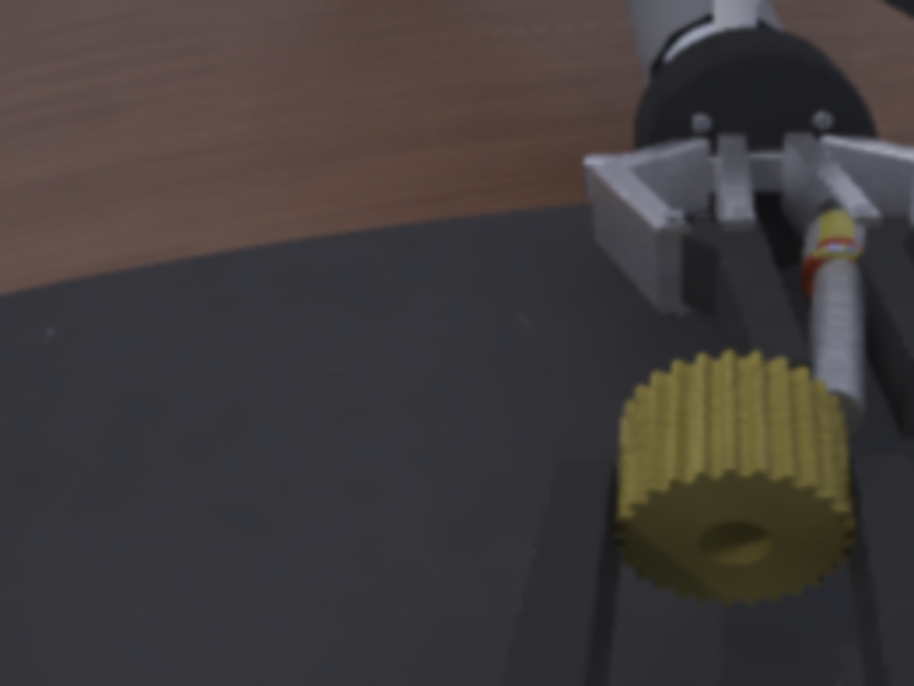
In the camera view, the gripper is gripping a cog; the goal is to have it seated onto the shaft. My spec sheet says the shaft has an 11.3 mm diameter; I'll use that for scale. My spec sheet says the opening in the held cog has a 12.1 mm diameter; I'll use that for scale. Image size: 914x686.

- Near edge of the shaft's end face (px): x=836, y=390

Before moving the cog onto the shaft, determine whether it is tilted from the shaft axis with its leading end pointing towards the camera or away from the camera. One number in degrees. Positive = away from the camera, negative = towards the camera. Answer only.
-14

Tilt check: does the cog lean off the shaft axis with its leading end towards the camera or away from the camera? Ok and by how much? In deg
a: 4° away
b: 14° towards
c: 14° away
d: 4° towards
b

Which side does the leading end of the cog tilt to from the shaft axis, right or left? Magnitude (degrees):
Left, 8°

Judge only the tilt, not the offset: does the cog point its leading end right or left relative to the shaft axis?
Left

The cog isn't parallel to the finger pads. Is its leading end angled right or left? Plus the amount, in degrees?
0°

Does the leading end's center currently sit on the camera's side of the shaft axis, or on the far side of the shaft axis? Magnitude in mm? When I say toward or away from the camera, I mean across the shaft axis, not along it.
Far side, 2 mm

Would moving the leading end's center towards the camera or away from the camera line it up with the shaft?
Towards
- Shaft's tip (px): x=832, y=416
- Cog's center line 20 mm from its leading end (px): x=734, y=523
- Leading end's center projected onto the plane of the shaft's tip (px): x=736, y=412
